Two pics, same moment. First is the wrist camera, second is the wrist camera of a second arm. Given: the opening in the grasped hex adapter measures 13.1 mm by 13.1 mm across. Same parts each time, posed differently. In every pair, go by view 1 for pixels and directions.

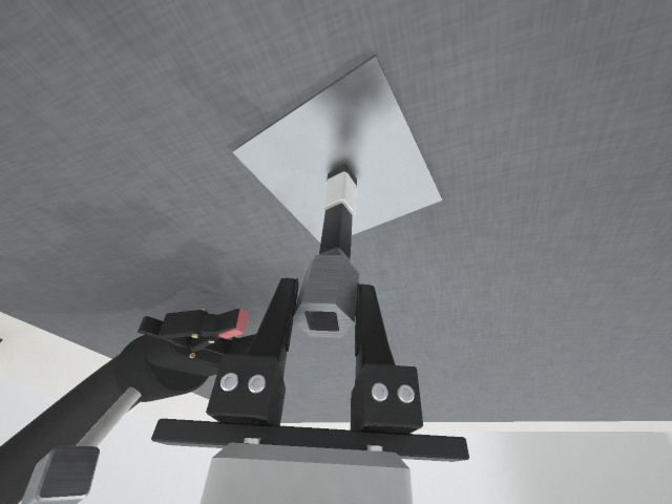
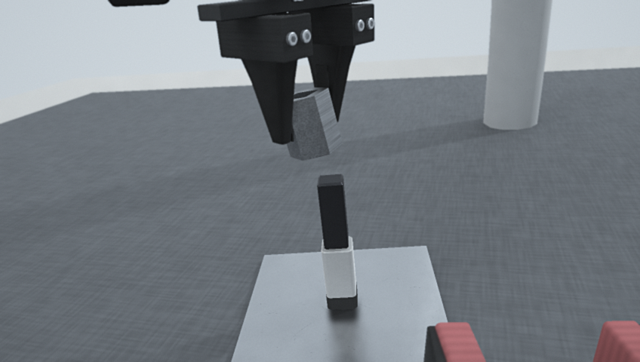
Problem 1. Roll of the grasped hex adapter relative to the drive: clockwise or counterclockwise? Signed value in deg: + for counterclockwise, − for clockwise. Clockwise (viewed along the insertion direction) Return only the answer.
-26

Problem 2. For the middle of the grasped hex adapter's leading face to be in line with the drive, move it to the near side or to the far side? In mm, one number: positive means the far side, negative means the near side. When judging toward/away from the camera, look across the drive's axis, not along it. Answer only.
7

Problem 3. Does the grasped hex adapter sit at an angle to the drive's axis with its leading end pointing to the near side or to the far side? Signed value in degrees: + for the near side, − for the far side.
-8
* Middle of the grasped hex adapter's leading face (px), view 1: (332, 272)
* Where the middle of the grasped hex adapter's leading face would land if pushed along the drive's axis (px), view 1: (334, 250)

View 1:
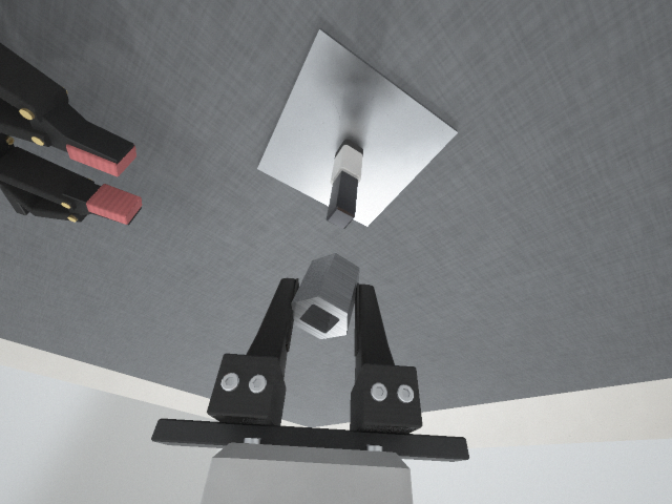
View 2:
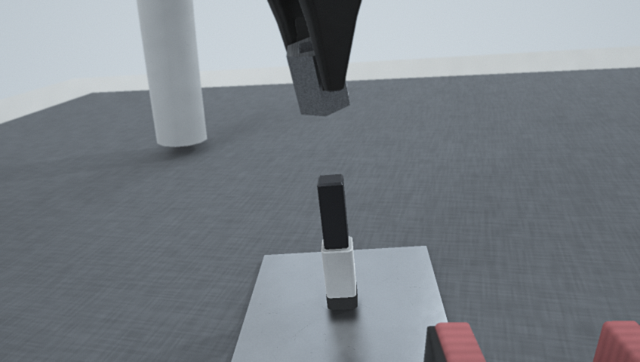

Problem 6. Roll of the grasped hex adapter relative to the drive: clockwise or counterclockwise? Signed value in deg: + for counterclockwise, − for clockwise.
2

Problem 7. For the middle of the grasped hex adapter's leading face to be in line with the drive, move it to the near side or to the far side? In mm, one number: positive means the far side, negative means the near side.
-2

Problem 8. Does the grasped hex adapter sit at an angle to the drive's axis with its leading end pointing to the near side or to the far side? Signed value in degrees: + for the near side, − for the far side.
-10
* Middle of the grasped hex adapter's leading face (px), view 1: (335, 274)
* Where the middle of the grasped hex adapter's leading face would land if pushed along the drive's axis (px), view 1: (342, 222)

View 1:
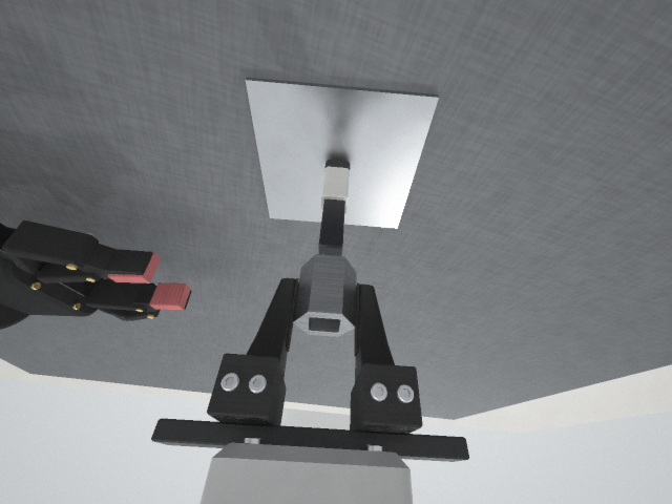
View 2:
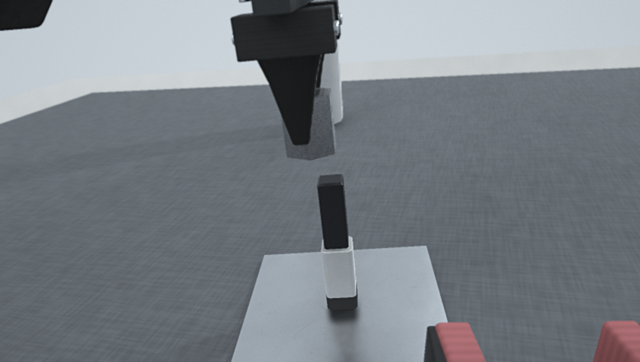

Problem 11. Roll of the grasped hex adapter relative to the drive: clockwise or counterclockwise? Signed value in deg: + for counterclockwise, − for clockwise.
-1

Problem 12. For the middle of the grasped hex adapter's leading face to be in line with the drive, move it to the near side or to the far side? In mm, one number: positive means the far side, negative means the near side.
7

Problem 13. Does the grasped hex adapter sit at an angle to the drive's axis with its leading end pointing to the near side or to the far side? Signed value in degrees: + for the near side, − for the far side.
0
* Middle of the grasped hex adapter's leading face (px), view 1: (329, 269)
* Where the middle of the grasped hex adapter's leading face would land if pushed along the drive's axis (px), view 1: (331, 245)

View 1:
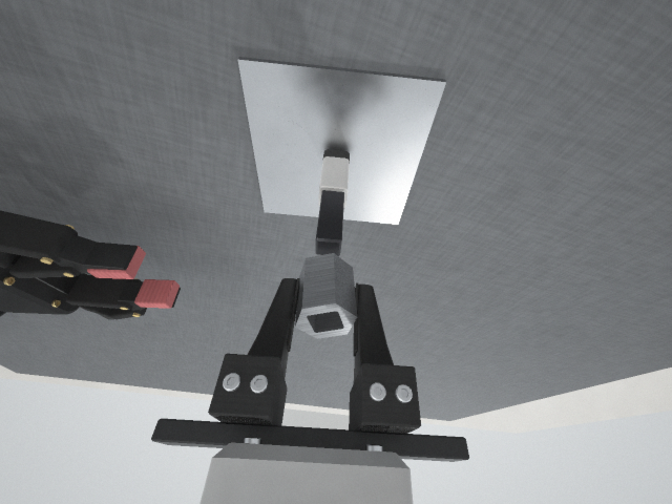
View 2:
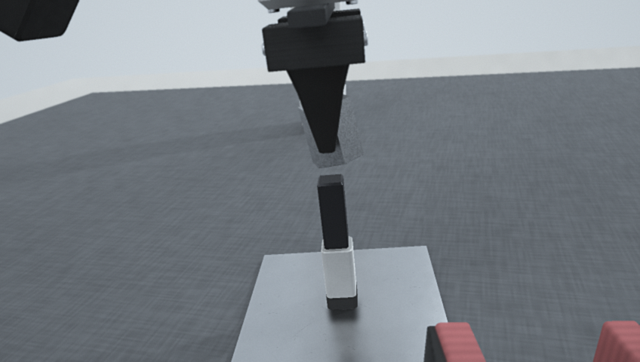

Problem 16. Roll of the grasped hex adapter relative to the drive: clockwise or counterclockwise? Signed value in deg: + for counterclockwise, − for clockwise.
17

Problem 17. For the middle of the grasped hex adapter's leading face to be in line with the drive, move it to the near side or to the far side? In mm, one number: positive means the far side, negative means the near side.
-5

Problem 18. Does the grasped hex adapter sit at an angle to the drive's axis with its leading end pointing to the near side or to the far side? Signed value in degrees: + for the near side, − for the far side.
-9
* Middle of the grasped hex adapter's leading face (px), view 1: (325, 271)
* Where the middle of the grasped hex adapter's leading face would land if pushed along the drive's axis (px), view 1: (327, 254)

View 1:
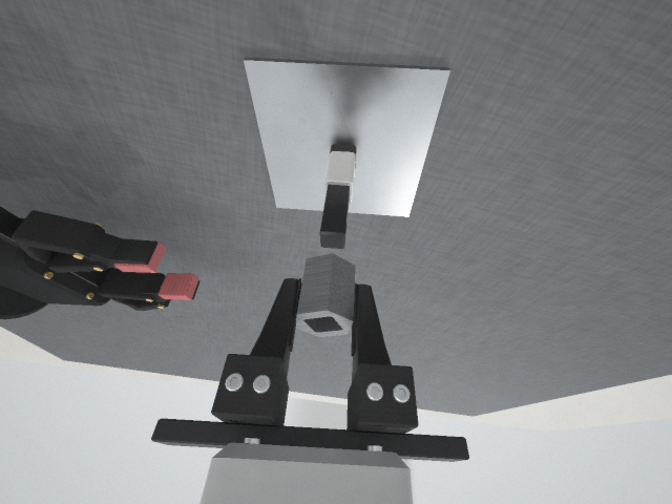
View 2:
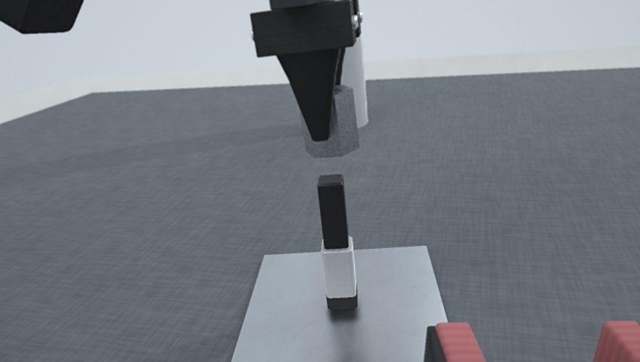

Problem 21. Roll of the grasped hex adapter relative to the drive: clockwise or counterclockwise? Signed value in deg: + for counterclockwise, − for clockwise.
22

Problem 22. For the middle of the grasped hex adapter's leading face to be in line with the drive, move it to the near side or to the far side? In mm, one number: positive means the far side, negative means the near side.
-3

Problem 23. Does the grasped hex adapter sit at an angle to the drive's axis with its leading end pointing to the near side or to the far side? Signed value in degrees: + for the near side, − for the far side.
-2
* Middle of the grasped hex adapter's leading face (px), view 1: (329, 269)
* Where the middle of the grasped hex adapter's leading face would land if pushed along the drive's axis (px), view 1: (332, 244)

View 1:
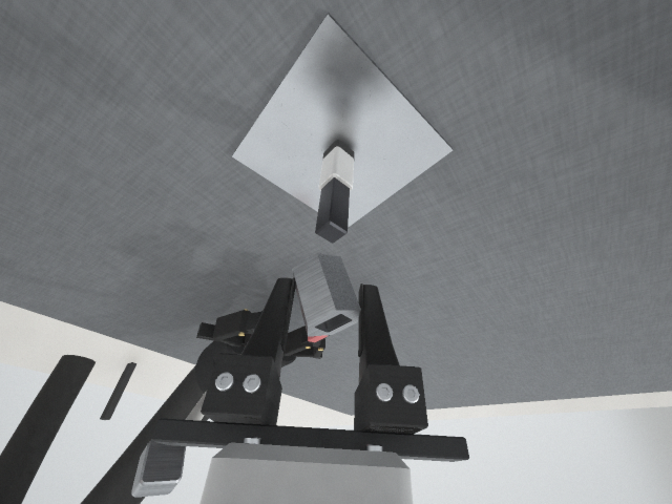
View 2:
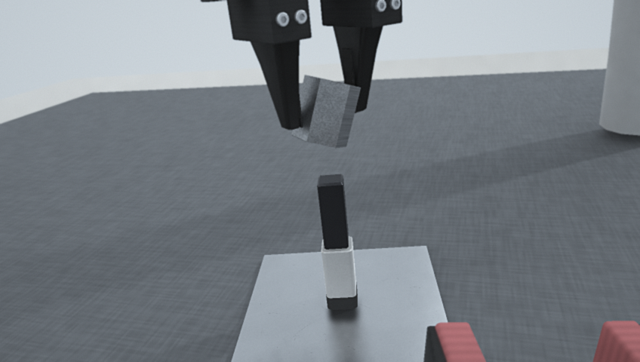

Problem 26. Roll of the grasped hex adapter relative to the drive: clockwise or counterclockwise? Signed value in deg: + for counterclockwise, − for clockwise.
-23

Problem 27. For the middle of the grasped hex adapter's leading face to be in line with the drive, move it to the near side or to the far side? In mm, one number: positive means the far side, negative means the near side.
-2

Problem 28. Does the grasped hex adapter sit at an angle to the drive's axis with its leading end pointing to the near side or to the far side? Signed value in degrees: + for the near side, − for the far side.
1
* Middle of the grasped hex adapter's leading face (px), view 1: (316, 269)
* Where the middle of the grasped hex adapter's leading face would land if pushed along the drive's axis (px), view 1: (321, 235)
